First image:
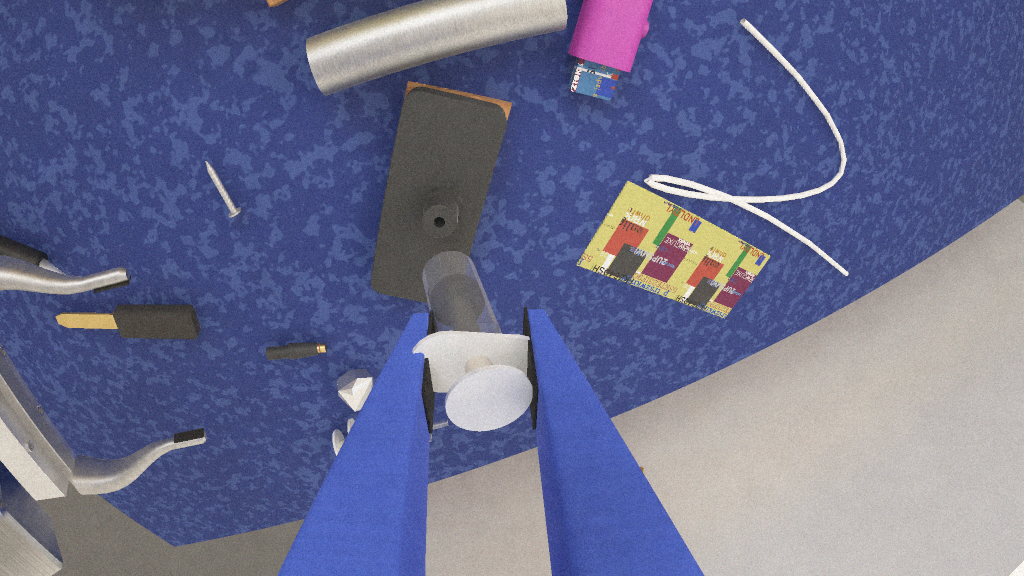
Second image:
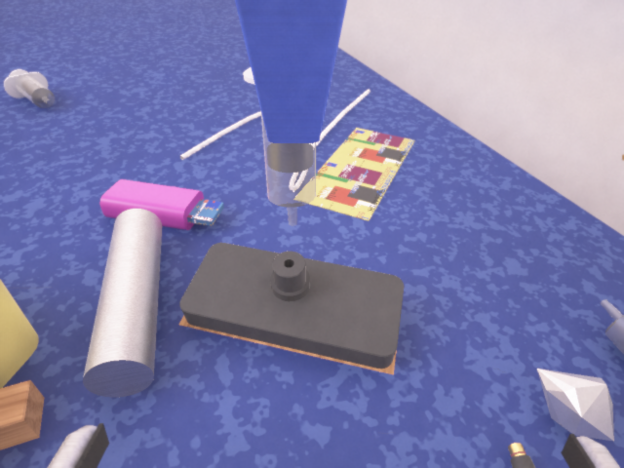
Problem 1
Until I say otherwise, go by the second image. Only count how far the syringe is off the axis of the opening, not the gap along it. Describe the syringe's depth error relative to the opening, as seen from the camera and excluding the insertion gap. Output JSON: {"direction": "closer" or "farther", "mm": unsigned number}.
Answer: {"direction": "farther", "mm": 2.8}

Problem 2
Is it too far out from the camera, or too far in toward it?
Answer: Too far out from the camera, 2.8 mm.

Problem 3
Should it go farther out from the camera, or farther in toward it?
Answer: Farther in toward the camera, 2.8 mm.

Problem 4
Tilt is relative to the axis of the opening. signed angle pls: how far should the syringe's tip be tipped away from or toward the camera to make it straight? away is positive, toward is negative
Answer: +11.7°

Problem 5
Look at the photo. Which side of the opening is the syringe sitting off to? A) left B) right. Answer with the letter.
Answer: B

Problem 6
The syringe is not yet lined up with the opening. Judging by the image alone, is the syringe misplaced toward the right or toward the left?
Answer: Toward the right

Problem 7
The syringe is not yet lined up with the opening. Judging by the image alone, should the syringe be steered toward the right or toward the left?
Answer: Toward the left
